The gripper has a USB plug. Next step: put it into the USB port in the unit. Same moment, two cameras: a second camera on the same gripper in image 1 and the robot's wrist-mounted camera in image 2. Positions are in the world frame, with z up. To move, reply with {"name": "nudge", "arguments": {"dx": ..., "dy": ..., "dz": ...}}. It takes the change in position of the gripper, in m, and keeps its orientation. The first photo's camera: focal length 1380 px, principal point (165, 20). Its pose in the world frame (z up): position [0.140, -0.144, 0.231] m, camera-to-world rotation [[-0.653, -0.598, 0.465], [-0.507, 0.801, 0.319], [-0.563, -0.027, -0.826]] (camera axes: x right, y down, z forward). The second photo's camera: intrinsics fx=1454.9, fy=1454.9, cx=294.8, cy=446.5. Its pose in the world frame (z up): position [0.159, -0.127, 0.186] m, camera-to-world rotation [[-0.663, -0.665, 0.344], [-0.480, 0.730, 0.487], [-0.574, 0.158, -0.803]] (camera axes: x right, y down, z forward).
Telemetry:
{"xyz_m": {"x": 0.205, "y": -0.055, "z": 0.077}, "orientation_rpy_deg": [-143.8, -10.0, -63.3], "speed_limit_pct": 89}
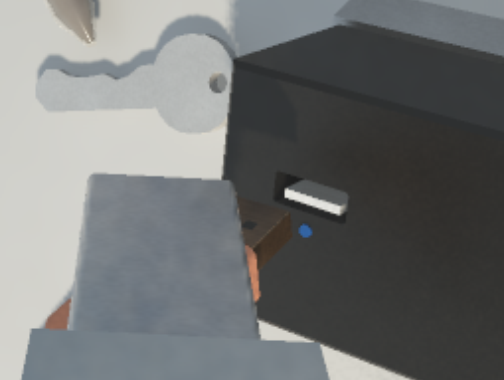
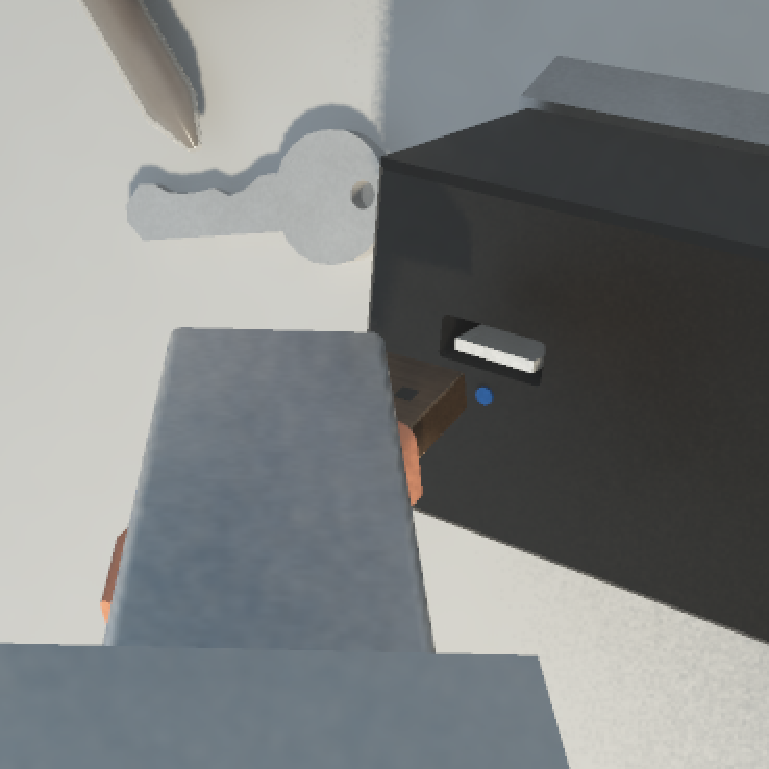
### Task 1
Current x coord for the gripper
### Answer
0.205 m
